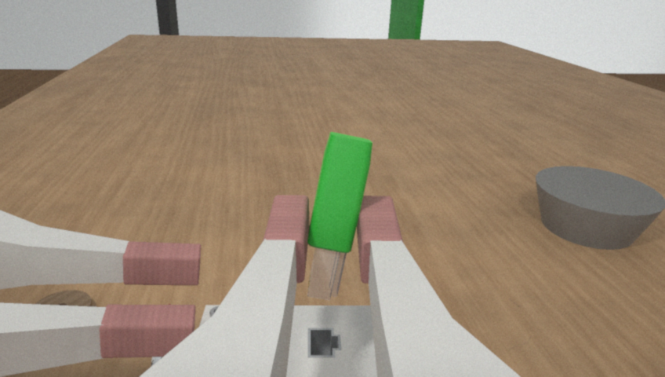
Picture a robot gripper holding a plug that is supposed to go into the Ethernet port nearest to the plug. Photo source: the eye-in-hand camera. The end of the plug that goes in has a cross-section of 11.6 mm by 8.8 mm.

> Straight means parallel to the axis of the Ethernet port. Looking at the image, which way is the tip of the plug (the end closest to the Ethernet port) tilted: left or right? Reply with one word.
left

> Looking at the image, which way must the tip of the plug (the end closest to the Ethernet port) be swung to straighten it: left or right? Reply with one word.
right

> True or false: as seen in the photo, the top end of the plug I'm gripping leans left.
False

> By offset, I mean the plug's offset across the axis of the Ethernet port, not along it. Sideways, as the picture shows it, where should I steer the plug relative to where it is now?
Further right

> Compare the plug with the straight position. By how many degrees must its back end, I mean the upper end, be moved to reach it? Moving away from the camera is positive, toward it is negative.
-14°

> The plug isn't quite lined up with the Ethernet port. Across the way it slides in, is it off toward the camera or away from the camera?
toward

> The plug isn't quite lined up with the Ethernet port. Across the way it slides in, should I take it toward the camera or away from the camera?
away

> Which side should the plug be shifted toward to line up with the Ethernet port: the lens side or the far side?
the far side
